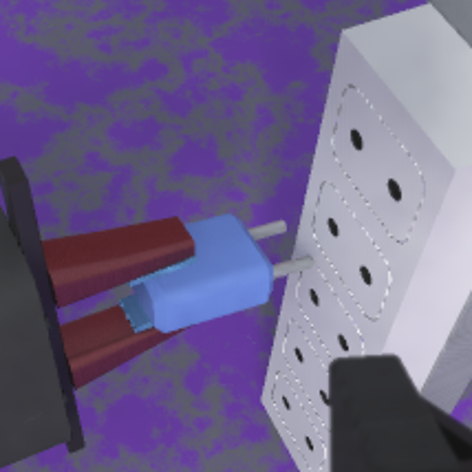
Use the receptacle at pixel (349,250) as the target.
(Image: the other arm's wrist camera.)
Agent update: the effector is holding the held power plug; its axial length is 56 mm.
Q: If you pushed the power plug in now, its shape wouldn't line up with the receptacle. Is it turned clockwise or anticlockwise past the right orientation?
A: It's turned anticlockwise past it.
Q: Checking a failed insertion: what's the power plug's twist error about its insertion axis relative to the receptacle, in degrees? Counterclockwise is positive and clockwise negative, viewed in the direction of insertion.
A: 12.7°
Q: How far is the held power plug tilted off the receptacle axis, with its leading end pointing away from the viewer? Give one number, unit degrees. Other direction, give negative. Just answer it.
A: 2.0
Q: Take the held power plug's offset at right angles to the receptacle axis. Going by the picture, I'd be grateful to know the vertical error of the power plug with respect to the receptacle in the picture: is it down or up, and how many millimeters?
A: Up, 8.2 mm
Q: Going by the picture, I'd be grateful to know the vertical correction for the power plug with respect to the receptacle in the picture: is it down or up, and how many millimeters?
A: Down, 8.2 mm
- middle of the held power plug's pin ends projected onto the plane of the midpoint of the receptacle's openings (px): (302, 241)
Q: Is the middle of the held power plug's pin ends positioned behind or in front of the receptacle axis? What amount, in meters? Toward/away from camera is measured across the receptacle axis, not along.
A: 0.0317 m behind
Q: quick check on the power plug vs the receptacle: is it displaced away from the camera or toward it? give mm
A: away from the camera, 31.7 mm
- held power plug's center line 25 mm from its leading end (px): (229, 262)
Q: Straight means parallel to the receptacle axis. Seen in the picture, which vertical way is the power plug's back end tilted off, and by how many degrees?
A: Up, 4.7°
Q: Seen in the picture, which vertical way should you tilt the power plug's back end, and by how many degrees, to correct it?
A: Down, 4.7°
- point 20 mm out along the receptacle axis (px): (291, 273)
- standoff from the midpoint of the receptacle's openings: 0.0019 m
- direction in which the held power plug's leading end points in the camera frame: [0.92, -0.23, 0.32]
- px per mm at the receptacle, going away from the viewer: 1.4
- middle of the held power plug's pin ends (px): (297, 242)
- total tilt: 5.1°
